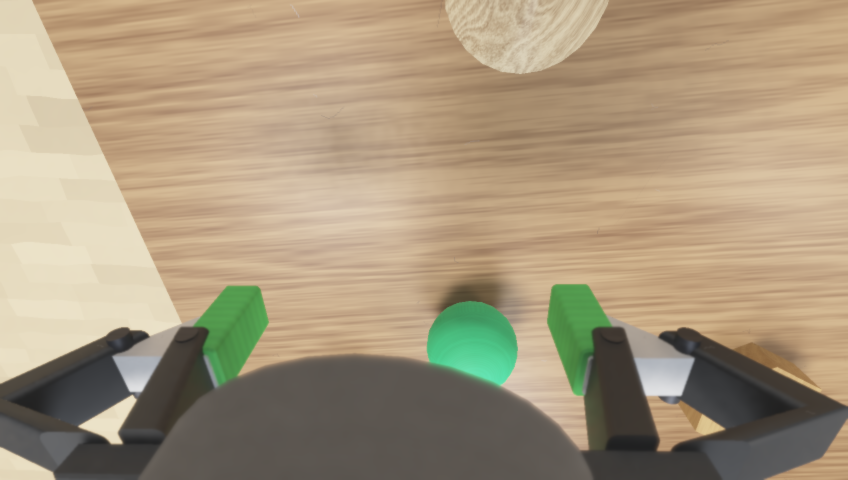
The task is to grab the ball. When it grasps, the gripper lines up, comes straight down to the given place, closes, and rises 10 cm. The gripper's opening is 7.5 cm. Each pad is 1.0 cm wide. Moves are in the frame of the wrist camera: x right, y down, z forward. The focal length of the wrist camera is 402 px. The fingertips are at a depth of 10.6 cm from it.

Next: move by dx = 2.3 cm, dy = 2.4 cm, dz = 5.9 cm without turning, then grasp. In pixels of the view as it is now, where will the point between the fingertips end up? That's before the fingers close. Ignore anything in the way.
[468, 338]

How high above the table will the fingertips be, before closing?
2.0 cm

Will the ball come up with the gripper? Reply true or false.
true

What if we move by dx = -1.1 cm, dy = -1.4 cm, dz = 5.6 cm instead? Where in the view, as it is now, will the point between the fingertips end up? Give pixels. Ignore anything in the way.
[383, 248]

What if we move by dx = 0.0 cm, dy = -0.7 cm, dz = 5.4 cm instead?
[411, 264]

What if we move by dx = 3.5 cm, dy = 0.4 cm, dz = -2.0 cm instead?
[564, 340]

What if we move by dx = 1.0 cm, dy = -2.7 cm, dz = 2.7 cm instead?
[437, 209]

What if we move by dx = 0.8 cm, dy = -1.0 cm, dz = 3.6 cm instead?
[432, 260]
